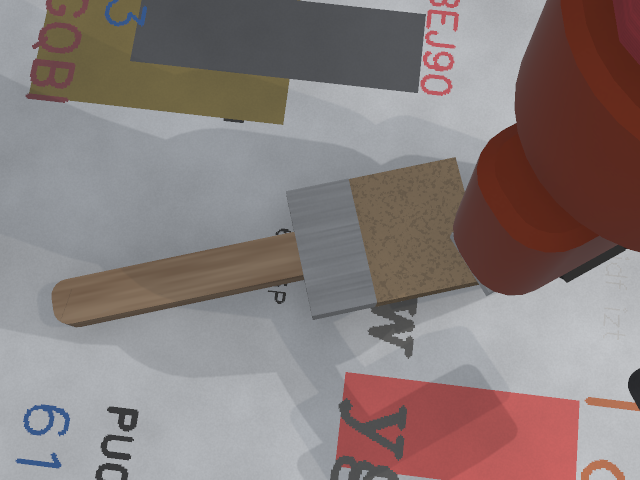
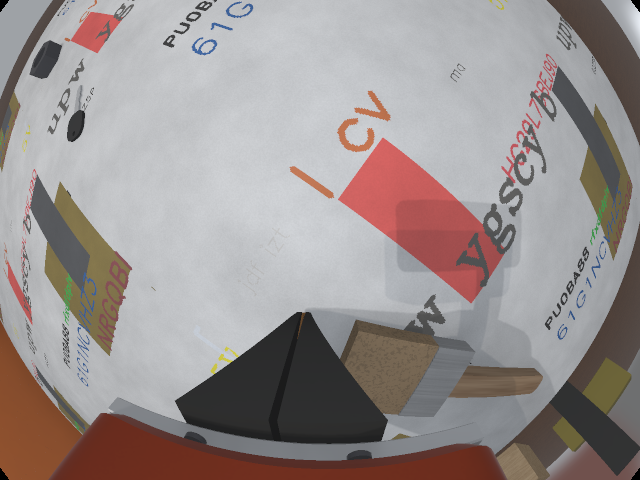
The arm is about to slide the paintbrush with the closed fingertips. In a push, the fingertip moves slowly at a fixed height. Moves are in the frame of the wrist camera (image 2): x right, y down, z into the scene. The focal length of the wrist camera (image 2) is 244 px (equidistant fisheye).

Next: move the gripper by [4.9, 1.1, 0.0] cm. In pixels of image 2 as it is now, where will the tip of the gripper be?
[401, 336]

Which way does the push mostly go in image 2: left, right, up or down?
right

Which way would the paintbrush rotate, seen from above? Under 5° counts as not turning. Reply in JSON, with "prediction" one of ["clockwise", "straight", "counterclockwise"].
{"prediction": "clockwise"}

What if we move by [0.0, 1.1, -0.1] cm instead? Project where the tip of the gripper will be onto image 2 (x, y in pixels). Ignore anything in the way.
[304, 341]

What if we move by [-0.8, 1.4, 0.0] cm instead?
[287, 345]

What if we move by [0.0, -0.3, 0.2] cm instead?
[304, 312]
